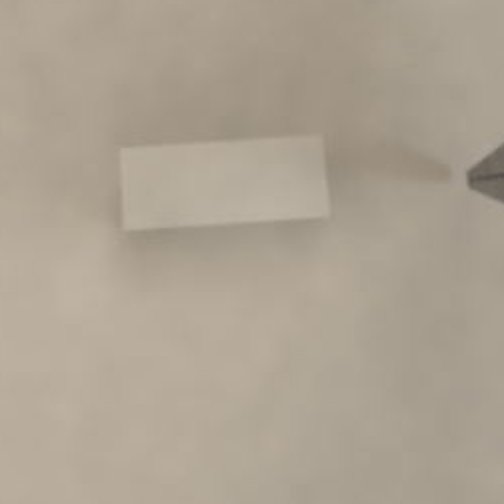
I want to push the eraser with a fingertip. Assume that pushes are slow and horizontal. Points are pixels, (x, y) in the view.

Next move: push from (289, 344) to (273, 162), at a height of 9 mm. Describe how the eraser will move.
It slides, and turns counterclockwise by about 30° (seen from above).

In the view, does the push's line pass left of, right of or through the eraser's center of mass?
Right of it

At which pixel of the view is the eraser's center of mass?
(223, 183)
